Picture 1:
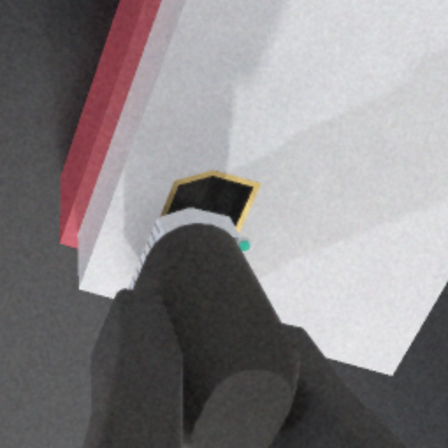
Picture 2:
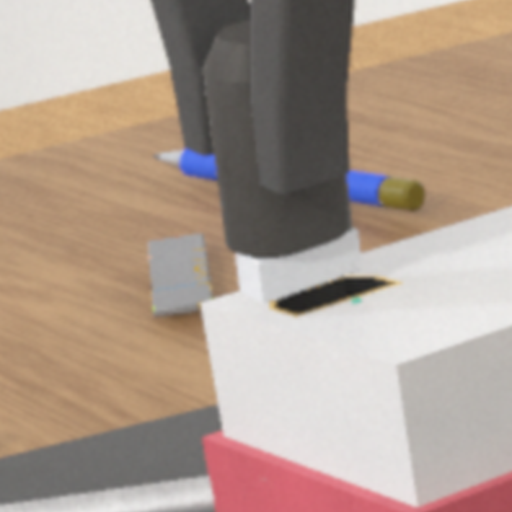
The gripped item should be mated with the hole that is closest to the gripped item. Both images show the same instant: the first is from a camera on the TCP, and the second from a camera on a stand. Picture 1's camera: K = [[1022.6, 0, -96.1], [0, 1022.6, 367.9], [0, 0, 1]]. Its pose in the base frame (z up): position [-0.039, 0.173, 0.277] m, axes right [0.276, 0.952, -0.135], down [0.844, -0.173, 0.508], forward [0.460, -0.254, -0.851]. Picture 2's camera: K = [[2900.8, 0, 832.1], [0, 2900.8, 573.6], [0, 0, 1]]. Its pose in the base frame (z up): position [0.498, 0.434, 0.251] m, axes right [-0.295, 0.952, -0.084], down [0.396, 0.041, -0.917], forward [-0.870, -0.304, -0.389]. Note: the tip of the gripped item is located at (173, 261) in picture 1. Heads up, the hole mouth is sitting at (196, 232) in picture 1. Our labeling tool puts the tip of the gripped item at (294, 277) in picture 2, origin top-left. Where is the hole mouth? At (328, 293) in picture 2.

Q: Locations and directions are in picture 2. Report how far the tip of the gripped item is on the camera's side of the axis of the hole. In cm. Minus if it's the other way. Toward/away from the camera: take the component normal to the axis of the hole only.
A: 0.0
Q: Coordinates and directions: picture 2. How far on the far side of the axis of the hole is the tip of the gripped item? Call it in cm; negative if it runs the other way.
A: 0.0
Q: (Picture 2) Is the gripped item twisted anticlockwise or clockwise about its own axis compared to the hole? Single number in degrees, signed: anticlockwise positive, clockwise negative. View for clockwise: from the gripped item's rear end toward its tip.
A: -0.5
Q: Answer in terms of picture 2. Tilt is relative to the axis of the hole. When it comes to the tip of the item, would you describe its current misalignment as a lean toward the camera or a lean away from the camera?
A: Away
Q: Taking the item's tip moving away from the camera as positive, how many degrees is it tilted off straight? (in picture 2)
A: 7.5°
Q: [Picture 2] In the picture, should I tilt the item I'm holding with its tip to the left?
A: No
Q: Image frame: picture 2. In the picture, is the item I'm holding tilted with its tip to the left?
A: Yes
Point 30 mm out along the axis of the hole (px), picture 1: (216, 307)
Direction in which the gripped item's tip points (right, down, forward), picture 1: [0.01, -0.56, 0.83]
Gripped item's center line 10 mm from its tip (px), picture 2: (288, 226)
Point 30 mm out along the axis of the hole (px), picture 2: (303, 134)
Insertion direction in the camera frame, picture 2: [0.08, 0.92, 0.39]
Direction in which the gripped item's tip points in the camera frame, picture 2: [0.01, 0.87, 0.50]
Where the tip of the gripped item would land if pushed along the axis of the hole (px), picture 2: (297, 298)
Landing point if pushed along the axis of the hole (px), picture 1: (171, 252)
